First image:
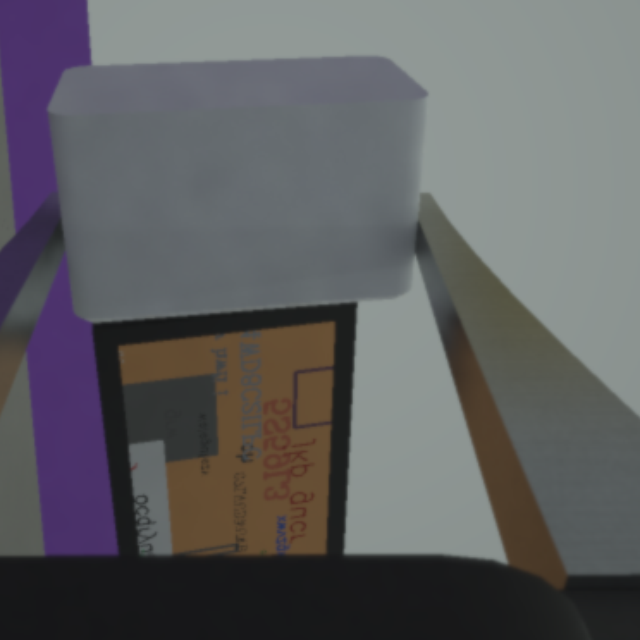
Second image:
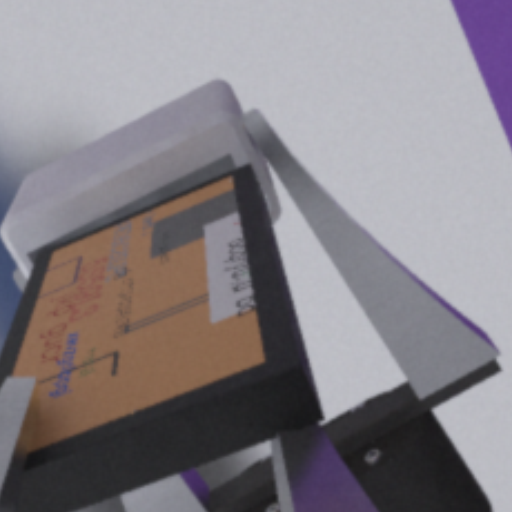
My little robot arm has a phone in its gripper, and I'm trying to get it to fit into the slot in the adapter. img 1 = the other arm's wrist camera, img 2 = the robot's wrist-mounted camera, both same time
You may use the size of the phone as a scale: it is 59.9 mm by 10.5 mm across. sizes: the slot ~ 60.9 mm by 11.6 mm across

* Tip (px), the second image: [150, 226]
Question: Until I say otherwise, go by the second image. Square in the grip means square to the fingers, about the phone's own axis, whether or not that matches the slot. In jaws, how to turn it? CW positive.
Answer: +24°
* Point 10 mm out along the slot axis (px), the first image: [244, 309]
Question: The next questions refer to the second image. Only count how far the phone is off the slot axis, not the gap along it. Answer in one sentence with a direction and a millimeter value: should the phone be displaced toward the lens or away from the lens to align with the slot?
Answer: It should be displaced 2 mm away from the lens.
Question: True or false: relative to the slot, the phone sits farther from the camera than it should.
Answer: False
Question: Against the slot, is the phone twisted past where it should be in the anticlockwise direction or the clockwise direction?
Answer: clockwise
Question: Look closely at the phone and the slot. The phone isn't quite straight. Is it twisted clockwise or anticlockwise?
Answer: clockwise
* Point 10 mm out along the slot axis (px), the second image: [134, 236]
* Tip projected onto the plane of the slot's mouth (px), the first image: [224, 274]
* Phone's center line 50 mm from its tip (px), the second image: [143, 304]
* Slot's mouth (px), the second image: [135, 223]
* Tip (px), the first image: [225, 302]
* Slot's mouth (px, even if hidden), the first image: [243, 272]
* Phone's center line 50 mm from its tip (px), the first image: [230, 467]
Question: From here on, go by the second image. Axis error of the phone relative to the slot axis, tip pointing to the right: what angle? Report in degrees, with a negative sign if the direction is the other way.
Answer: 0
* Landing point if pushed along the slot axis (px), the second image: [150, 217]
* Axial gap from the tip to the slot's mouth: 7 mm
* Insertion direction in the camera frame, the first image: [0.00, -0.92, -0.40]
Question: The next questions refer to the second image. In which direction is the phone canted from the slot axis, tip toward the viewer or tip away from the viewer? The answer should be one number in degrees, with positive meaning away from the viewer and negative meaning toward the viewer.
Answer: 0
